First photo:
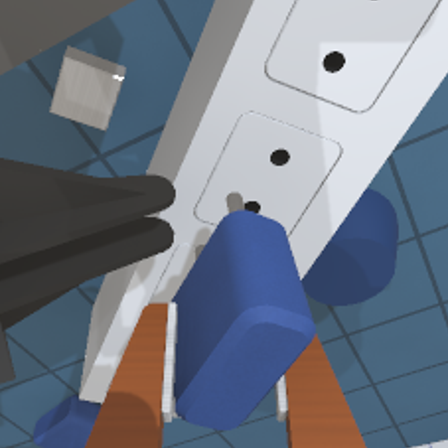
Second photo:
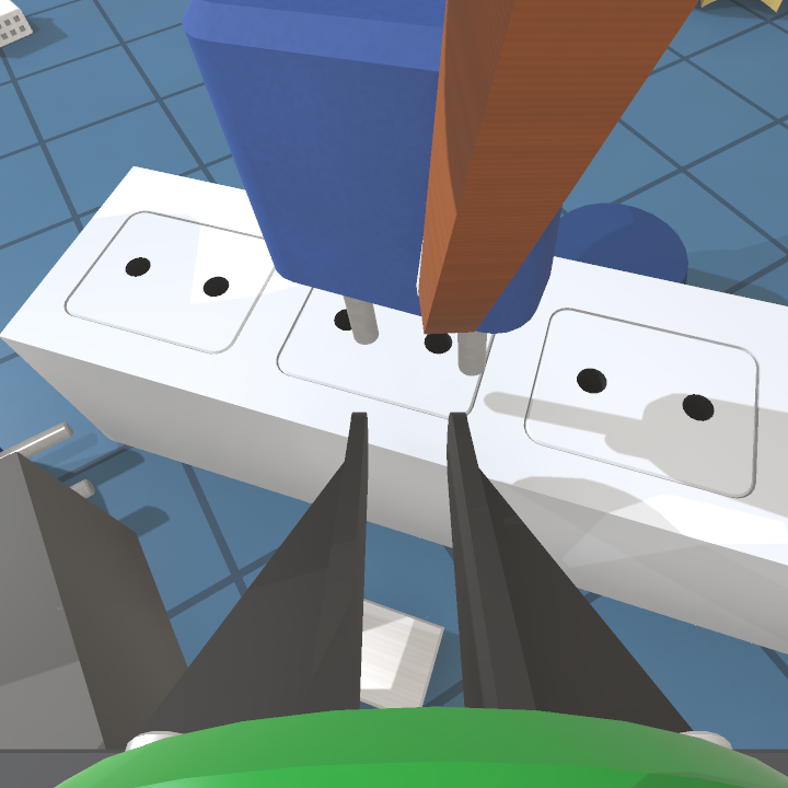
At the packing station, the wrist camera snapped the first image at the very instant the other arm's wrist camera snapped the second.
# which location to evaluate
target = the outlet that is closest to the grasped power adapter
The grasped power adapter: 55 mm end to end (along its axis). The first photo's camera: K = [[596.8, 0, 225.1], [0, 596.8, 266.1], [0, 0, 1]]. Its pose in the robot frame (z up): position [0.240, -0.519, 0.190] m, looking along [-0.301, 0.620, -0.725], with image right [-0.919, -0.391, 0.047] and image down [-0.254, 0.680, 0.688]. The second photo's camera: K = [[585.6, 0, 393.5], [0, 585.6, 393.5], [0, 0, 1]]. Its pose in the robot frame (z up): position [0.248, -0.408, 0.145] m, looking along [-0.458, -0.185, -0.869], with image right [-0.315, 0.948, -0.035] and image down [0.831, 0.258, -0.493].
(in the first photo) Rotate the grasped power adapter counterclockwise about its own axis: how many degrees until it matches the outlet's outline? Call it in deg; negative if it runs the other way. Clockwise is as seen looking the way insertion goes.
5
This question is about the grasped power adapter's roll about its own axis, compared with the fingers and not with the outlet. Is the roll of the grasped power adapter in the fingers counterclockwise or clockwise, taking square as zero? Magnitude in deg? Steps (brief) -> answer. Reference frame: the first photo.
Across its tip, its midline runs from (210, 222) to (224, 227)
Square in the fingers, that would run from (210, 225) to (225, 224)
So it's rolled about 28° clockwise
=> 28° clockwise
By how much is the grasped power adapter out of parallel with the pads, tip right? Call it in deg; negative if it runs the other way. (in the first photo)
-6
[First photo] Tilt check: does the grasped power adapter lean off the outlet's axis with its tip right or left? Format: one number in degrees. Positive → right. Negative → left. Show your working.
Tip at (217, 224)
50 mm back along its center line: (240, 362)
If it were straight, that would be at (226, 373)
The difference has a component of 15.4 px right
At about 4.7 px/mm, that's 15.4 / 4.7 = 3.3 mm
Its tail end leans asin(3.3 / 50) = 4° that way, so its tip points left
=> -4
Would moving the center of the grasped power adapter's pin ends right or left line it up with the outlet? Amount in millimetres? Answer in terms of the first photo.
14.5 mm right
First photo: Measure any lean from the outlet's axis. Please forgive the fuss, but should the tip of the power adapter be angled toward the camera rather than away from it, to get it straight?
Yes
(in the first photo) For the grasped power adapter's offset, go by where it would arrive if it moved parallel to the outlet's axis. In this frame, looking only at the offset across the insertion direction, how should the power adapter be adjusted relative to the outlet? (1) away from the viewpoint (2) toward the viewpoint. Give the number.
2
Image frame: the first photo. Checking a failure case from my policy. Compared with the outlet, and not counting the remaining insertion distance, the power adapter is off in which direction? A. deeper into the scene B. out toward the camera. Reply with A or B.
A
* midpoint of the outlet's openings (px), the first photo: (265, 183)
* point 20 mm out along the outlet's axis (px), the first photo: (272, 228)
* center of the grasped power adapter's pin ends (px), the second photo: (417, 351)
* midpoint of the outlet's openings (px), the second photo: (392, 330)
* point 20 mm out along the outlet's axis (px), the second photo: (387, 261)
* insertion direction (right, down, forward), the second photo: [0.04, 0.49, 0.87]
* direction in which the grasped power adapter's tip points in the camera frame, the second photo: [0.10, 0.54, 0.84]
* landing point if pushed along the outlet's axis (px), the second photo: (417, 390)
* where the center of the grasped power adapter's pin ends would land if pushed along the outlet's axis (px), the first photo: (215, 195)
